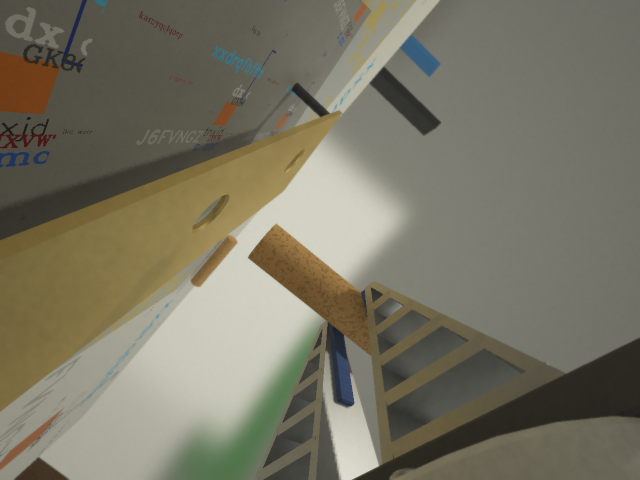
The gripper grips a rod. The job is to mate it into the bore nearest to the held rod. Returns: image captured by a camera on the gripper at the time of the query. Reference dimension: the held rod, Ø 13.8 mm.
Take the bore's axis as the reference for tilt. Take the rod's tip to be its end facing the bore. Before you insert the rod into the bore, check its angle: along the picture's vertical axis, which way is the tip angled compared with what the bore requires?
Down

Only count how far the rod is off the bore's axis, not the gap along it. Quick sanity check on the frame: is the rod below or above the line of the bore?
Above

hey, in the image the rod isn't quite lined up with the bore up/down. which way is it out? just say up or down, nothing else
up

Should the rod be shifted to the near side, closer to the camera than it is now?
No

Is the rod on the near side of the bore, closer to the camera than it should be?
Yes
